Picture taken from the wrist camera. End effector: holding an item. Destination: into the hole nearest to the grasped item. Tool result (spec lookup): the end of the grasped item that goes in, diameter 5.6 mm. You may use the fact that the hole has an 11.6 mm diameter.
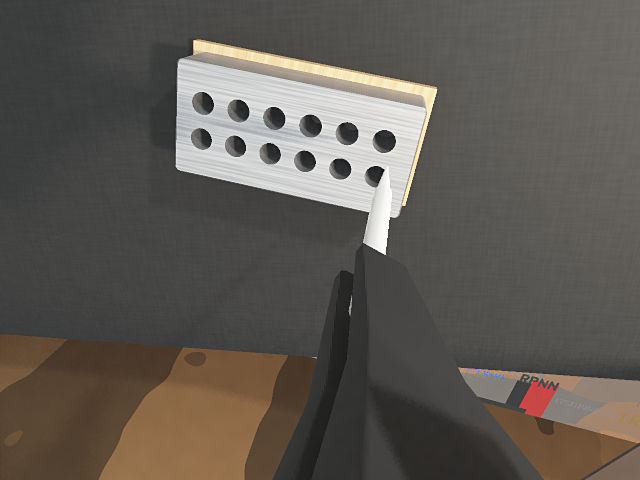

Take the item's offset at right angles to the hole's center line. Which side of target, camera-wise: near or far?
Far.

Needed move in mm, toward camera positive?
1.6 mm

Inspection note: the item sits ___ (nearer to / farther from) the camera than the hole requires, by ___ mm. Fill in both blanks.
Farther from, 1.6 mm

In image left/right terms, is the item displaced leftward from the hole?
No
